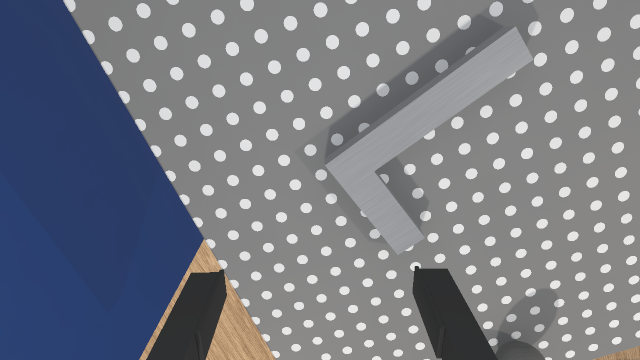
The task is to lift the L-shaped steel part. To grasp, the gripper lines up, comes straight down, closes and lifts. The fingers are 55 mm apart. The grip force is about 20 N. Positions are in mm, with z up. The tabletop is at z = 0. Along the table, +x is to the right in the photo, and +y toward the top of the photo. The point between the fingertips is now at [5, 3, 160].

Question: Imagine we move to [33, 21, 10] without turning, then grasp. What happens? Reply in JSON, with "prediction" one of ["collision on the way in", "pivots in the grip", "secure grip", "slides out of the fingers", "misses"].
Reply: {"prediction": "collision on the way in"}
